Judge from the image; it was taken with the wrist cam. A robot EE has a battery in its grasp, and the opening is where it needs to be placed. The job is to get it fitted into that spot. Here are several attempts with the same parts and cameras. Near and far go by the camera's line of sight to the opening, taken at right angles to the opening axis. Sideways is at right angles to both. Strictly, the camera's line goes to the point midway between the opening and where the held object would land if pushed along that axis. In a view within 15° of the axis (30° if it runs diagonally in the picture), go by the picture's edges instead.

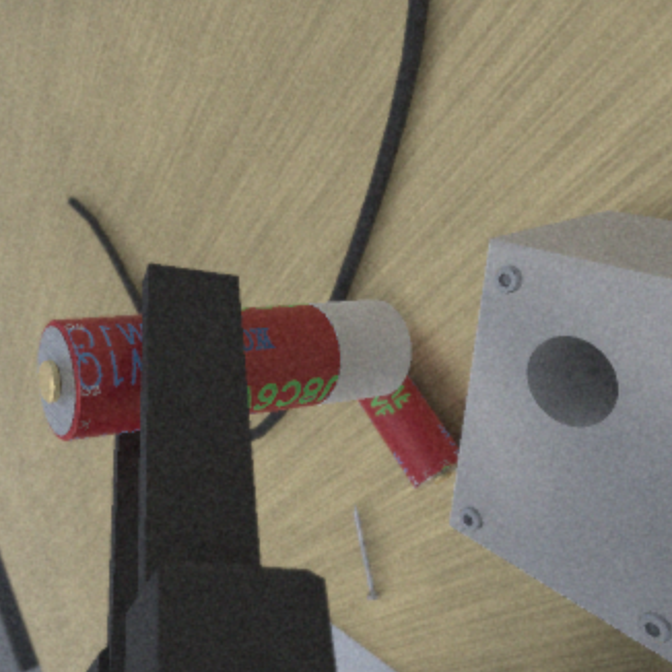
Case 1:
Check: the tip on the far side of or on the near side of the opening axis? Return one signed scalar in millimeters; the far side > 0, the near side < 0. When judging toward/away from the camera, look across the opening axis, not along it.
5

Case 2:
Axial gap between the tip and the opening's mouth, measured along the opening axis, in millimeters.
30 mm

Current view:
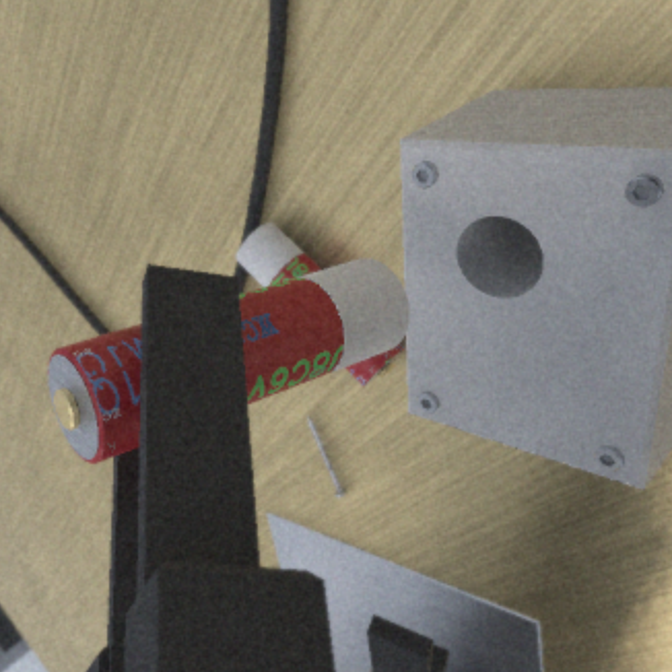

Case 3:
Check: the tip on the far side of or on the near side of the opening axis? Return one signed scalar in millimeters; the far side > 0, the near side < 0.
0

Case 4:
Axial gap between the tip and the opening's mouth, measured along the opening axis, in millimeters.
30 mm

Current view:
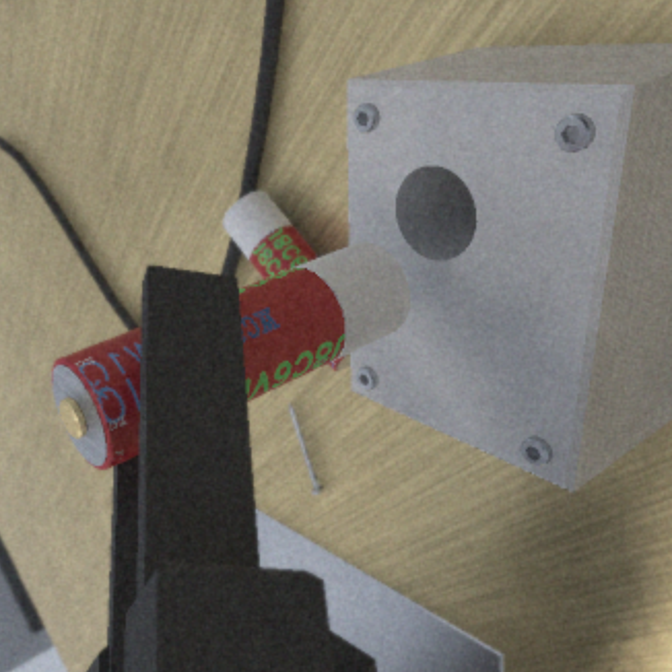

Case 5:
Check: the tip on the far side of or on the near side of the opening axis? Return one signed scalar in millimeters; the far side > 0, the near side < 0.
3

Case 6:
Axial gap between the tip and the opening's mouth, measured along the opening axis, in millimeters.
14 mm

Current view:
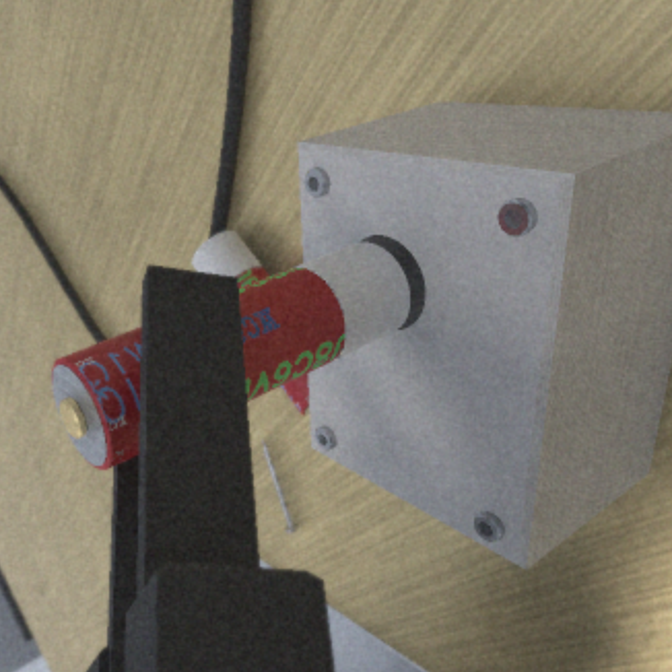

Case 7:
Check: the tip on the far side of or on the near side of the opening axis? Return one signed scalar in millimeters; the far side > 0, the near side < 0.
0

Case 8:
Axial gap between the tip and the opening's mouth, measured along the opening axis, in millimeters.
2 mm

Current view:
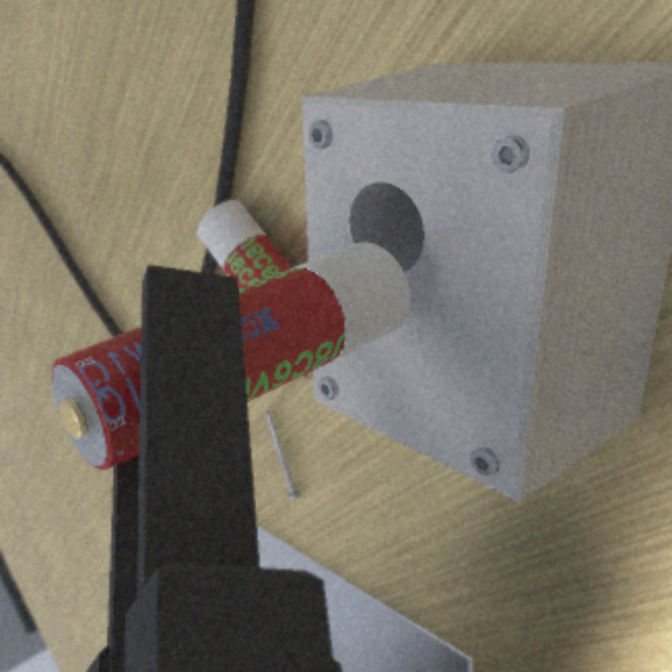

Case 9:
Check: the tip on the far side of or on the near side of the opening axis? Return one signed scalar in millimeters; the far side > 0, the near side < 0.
-2

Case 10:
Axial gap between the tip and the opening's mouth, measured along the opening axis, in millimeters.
9 mm

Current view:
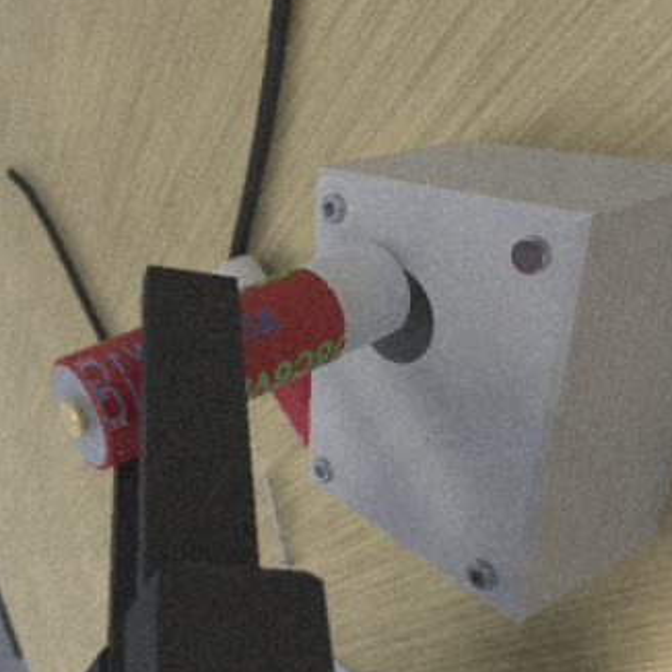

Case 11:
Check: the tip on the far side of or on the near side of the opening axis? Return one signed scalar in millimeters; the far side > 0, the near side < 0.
2

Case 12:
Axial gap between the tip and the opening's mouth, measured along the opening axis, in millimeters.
1 mm

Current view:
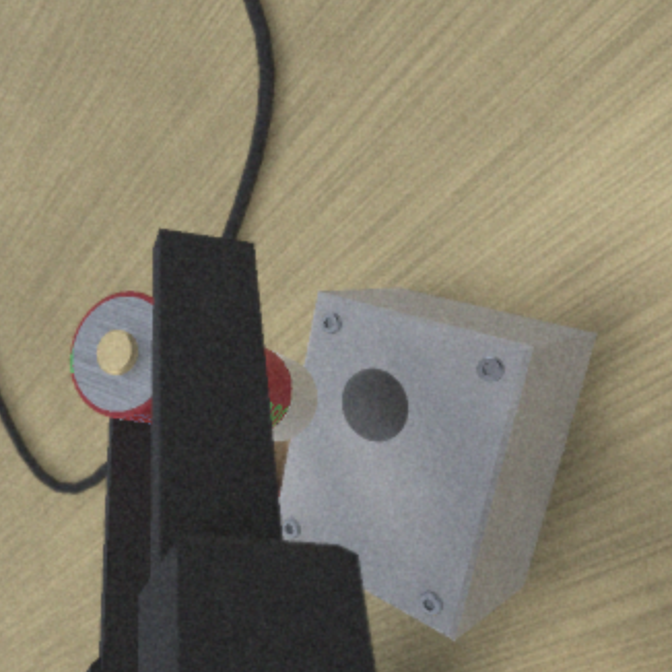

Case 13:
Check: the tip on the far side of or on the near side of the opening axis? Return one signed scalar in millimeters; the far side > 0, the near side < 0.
-2

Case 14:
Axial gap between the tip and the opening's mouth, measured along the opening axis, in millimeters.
32 mm

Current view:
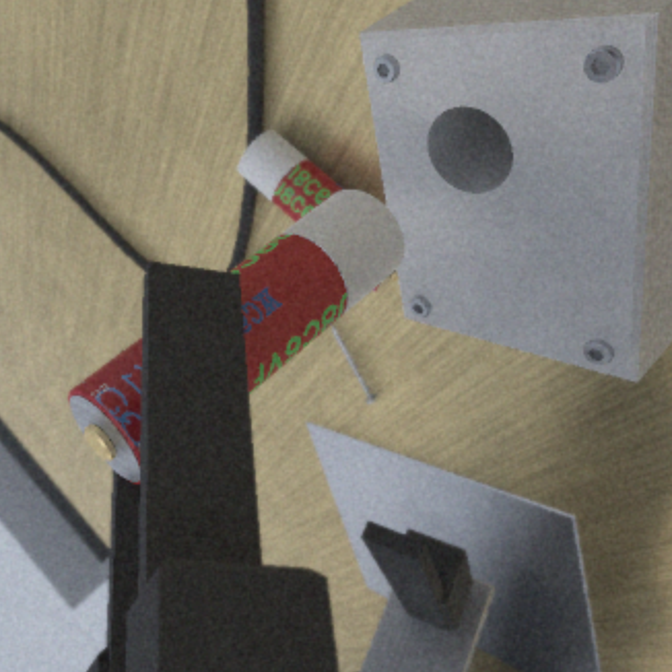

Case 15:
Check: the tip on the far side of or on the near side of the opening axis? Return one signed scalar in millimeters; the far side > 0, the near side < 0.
0

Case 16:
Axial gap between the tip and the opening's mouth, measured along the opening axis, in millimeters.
27 mm
